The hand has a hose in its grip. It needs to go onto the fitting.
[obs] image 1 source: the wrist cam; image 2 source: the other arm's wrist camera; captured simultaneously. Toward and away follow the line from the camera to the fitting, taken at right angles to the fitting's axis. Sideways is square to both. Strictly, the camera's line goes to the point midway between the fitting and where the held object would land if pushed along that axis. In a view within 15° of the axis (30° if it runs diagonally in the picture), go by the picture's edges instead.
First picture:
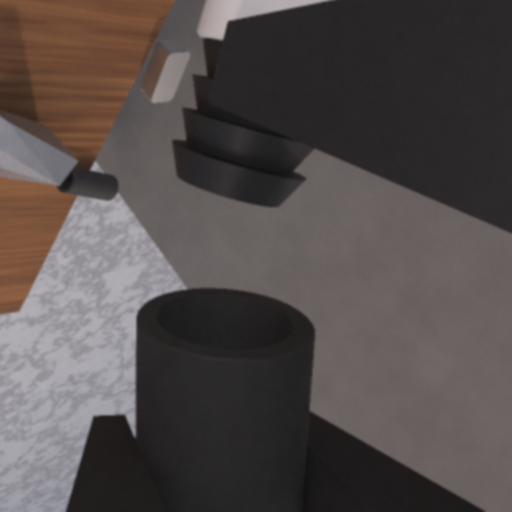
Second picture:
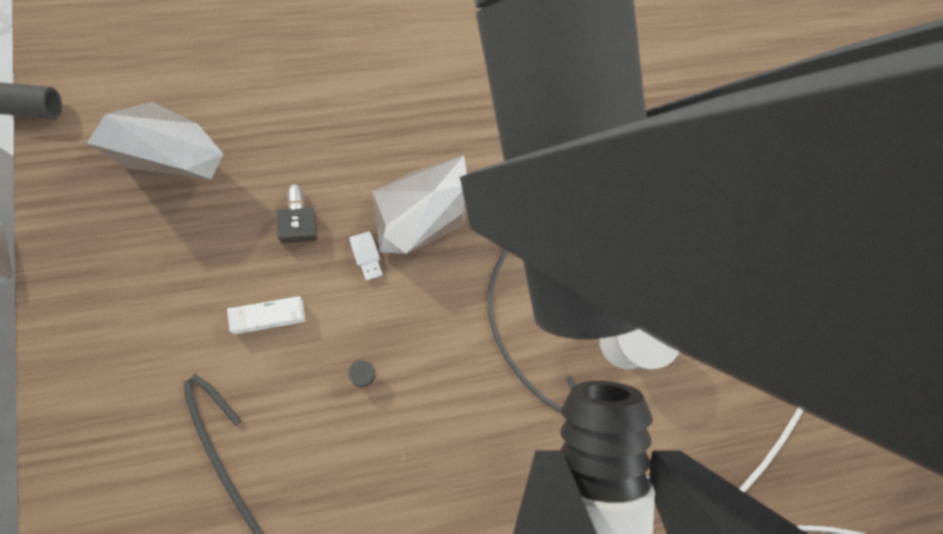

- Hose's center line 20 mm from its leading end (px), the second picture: [581, 197]
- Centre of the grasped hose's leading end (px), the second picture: [598, 309]
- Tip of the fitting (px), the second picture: [606, 392]
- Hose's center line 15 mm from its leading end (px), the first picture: [218, 421]
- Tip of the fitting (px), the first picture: [227, 189]
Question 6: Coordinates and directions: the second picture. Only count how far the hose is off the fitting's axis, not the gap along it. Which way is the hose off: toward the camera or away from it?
Toward the camera, 4.1 mm.
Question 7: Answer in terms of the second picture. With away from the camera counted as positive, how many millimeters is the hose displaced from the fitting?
-4.1 mm
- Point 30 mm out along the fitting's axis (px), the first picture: [158, 399]
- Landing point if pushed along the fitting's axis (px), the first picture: [263, 199]
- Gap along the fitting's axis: 16.5 mm
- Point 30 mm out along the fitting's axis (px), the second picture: [613, 229]
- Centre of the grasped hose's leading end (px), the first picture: [222, 319]
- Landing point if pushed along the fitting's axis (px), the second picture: [594, 400]
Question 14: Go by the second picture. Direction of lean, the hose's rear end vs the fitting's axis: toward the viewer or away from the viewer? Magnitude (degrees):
13.0 degrees toward
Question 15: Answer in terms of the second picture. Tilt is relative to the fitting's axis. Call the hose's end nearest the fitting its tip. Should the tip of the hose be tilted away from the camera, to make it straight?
No
